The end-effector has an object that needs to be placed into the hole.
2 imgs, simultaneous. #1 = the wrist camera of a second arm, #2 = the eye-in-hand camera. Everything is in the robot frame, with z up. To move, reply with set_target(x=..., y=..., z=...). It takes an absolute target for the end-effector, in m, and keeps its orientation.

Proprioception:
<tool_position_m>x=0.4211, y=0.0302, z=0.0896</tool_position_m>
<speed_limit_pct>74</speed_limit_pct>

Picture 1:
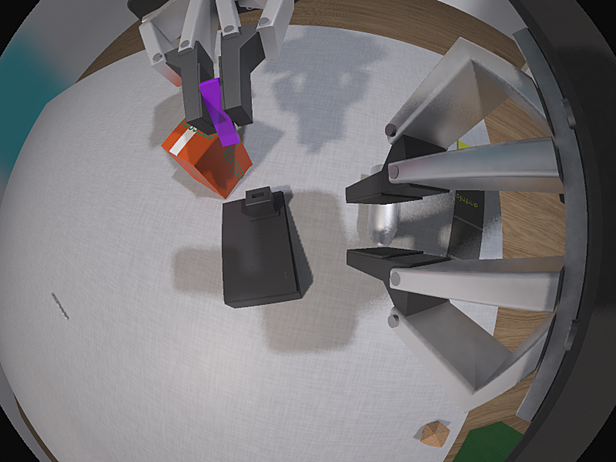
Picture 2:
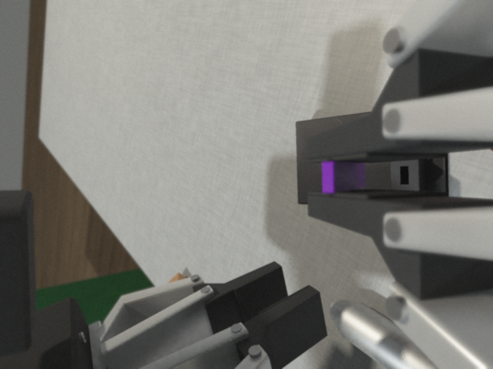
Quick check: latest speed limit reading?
74%
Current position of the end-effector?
x=0.4211, y=0.0302, z=0.0896
